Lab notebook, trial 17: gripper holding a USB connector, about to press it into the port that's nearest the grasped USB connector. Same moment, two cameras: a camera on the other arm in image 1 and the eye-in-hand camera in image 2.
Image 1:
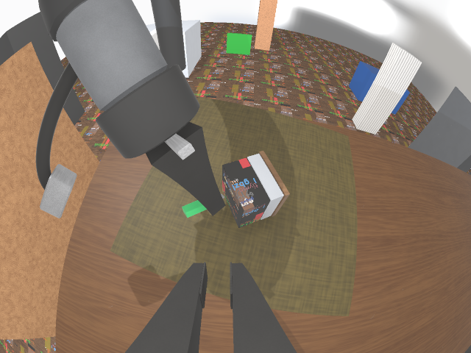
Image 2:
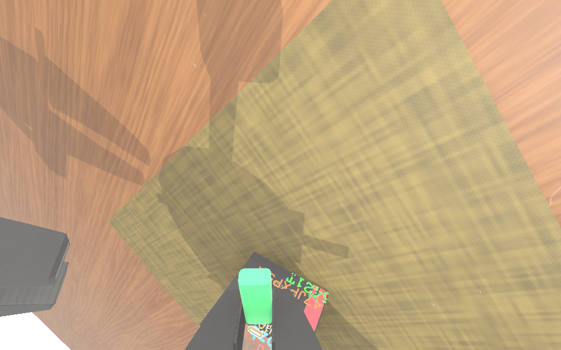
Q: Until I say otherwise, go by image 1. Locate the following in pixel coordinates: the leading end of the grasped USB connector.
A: (222, 195)

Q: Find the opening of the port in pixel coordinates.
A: (232, 192)

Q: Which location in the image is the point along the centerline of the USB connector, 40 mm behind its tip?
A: (190, 209)

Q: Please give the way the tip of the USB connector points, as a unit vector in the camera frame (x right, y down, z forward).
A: [0.84, -0.35, 0.42]

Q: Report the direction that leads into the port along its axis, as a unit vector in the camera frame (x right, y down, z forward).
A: [0.92, -0.30, 0.24]

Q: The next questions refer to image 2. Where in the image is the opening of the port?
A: (255, 331)

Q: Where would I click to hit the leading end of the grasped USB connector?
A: (260, 322)

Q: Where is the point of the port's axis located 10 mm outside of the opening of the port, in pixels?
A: (257, 323)

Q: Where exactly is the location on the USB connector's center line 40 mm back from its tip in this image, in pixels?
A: (255, 285)

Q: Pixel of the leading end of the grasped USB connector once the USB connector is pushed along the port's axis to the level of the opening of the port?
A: (257, 330)

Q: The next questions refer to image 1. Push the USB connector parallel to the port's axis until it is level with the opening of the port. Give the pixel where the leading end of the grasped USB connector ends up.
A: (231, 192)

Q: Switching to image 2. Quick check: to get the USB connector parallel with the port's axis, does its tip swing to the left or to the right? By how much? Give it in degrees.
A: left, 10°

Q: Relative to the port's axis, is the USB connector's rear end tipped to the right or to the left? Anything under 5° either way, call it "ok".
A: left

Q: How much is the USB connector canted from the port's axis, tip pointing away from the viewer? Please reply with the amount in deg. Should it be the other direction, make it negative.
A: +6

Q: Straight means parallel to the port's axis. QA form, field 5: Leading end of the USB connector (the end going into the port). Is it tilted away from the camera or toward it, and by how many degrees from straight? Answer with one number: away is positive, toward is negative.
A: 6°

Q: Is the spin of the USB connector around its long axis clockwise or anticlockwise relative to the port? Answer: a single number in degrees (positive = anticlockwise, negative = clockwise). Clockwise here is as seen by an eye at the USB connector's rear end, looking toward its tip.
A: +28
